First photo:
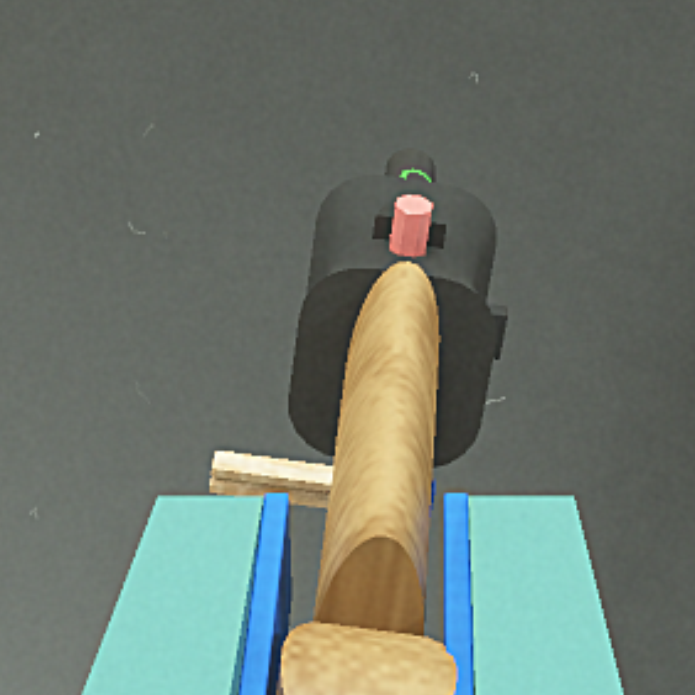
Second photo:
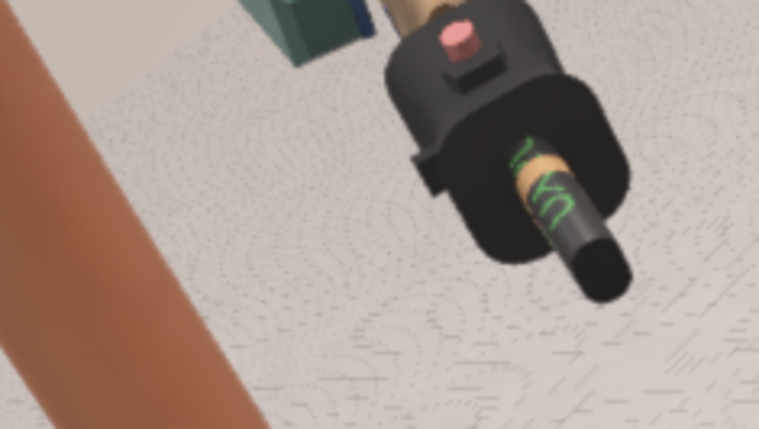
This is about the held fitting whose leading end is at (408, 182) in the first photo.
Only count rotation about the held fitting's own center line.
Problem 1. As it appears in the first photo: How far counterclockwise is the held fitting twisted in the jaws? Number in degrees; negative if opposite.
-8

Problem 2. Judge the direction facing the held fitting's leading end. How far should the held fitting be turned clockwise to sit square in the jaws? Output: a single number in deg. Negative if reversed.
+8
